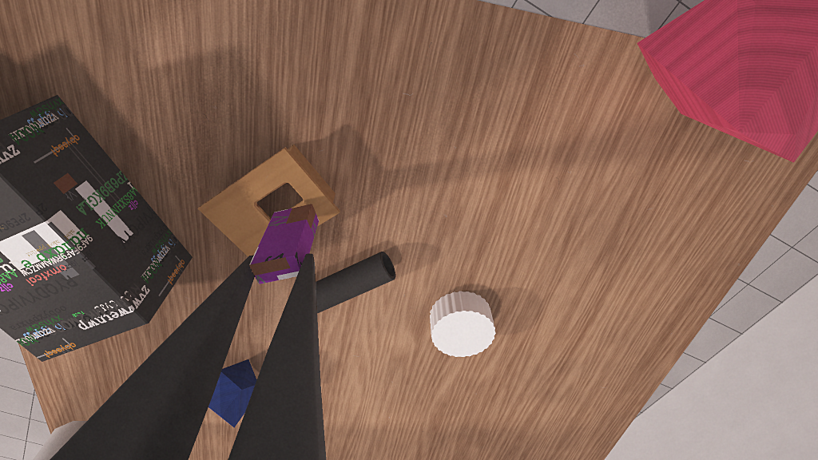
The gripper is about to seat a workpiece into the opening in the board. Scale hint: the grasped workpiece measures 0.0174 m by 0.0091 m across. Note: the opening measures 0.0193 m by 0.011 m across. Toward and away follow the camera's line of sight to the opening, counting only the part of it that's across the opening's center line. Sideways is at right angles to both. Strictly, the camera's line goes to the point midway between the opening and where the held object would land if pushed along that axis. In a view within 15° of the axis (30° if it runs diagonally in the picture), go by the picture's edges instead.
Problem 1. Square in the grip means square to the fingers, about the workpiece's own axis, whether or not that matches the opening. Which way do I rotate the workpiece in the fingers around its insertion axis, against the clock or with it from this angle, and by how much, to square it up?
With the clock, 12°
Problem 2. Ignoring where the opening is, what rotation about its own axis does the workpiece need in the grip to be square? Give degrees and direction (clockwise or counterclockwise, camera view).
12° clockwise
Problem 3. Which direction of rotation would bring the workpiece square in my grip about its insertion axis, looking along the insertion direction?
Clockwise
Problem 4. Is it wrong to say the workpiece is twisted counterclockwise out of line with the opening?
Yes
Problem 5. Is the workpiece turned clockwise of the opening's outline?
Yes.
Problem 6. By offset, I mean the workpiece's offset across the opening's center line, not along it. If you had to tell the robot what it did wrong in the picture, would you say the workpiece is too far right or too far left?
I'd say it's too far right.
